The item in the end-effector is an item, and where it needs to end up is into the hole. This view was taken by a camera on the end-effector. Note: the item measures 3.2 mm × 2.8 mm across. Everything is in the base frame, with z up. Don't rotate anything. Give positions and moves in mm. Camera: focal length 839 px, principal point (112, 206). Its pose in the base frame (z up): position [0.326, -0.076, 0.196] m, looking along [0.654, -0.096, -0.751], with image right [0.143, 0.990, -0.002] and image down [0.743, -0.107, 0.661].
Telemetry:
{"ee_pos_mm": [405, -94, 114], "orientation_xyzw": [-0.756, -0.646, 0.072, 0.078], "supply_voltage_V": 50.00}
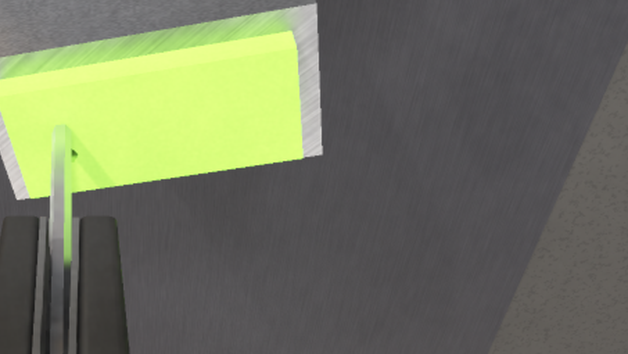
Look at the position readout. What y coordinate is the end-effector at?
-94
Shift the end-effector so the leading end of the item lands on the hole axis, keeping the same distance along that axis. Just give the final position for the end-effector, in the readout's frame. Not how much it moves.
[410, -94, 114]
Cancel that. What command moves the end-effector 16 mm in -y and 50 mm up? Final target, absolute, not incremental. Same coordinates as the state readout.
[405, -110, 164]
